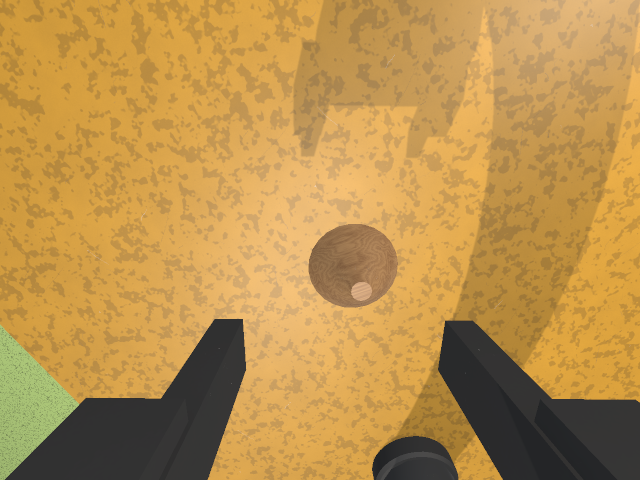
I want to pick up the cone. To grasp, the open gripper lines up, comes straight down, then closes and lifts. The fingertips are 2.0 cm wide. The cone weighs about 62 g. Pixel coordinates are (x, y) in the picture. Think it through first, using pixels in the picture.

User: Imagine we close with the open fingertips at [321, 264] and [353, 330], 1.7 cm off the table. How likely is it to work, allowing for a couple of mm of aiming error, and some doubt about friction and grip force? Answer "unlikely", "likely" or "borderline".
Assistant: Way in: a finger hits the cone at [332, 261].
Answer: unlikely
